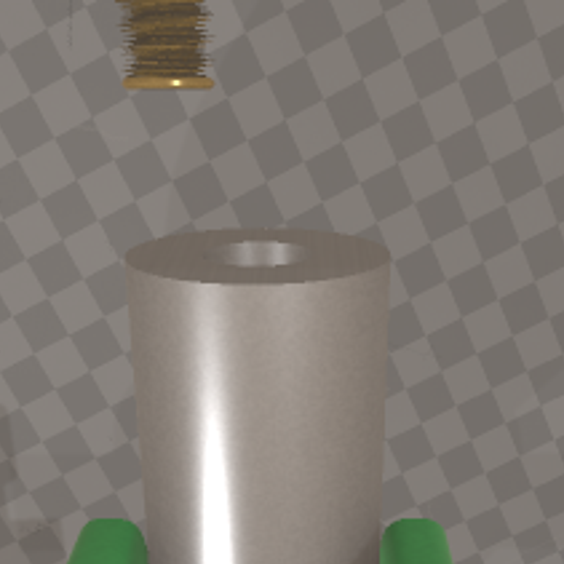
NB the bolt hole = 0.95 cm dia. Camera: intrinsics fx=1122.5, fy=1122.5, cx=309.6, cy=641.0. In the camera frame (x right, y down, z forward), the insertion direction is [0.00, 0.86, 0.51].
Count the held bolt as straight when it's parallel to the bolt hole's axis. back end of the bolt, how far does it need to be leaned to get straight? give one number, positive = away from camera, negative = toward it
-5°
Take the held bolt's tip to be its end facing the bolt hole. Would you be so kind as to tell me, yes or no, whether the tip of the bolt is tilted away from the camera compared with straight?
No
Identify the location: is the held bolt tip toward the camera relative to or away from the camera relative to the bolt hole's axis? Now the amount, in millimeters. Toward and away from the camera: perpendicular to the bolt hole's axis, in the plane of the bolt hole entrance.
Away, 6.8 mm
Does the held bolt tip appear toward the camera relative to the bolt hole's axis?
No
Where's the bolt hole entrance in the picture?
(258, 253)
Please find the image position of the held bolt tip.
(168, 89)
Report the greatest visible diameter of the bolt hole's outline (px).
112 px
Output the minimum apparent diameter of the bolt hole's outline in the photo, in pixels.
24 px
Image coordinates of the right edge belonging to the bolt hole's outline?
(314, 252)
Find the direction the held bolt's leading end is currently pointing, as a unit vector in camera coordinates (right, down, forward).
[0.00, 0.90, 0.43]
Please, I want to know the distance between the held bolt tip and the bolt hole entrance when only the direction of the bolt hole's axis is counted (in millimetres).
11.9 mm
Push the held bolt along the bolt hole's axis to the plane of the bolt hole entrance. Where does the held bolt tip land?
(177, 238)
